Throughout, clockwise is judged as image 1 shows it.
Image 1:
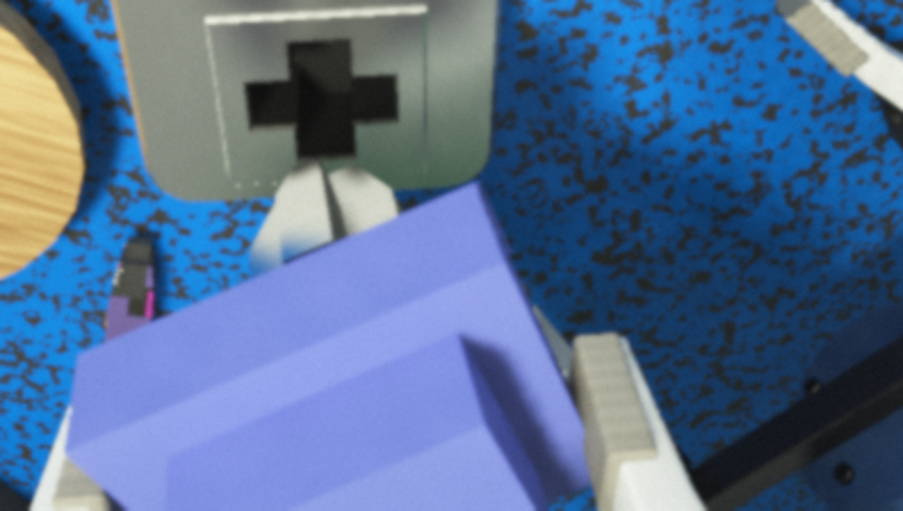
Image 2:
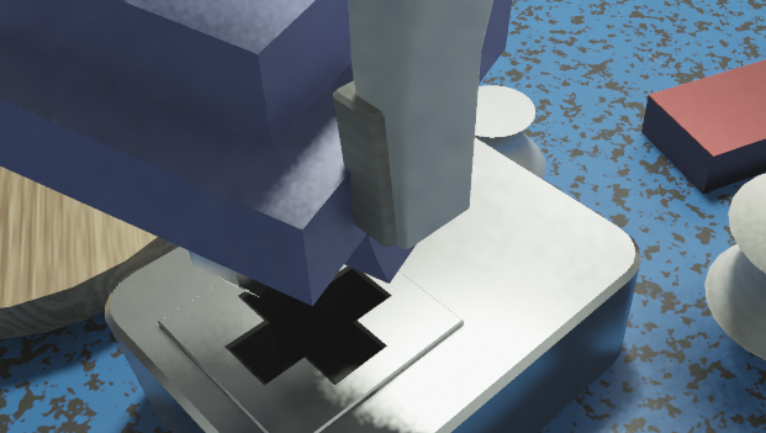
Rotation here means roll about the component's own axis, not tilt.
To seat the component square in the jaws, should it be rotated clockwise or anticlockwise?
Clockwise
